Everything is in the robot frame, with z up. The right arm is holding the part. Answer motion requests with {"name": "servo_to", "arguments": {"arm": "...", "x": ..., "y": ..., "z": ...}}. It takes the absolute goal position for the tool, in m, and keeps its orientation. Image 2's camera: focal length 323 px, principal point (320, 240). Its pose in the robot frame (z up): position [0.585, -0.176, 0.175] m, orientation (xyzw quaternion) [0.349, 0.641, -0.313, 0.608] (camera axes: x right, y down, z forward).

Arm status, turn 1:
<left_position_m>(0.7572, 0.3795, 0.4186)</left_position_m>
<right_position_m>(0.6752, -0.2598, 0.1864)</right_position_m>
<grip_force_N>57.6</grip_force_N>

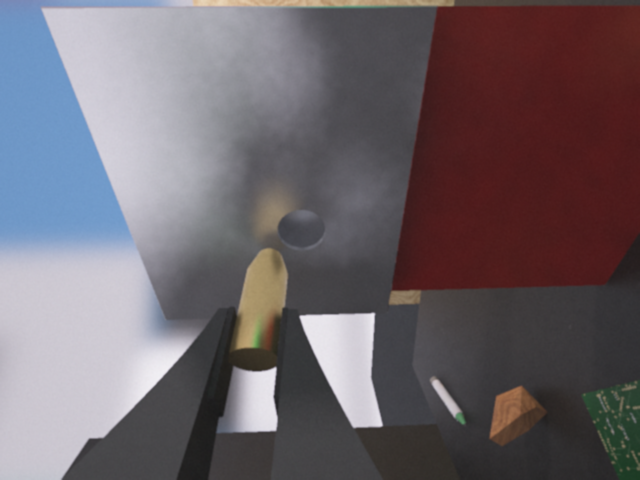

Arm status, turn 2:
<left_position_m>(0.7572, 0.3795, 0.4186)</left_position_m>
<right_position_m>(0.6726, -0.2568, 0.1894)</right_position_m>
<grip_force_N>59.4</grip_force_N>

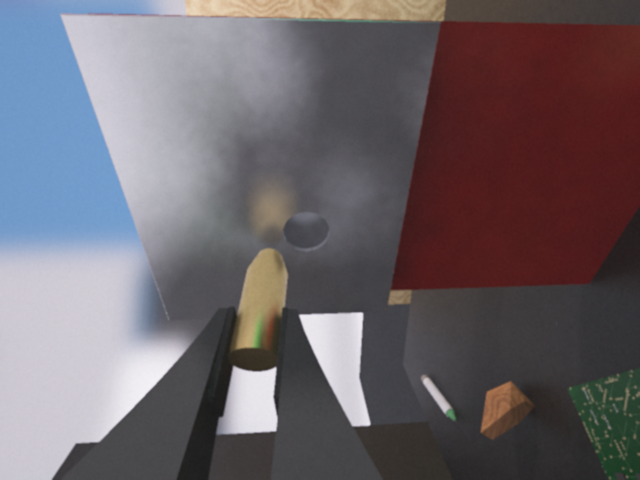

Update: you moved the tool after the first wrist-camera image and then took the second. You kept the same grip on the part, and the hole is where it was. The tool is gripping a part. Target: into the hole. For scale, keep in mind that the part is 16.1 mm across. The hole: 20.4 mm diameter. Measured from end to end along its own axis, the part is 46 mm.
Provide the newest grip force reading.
59.4 N
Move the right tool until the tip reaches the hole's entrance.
{"name": "servo_to", "arguments": {"arm": "right", "x": 0.6665, "y": -0.2659, "z": 0.1738}}
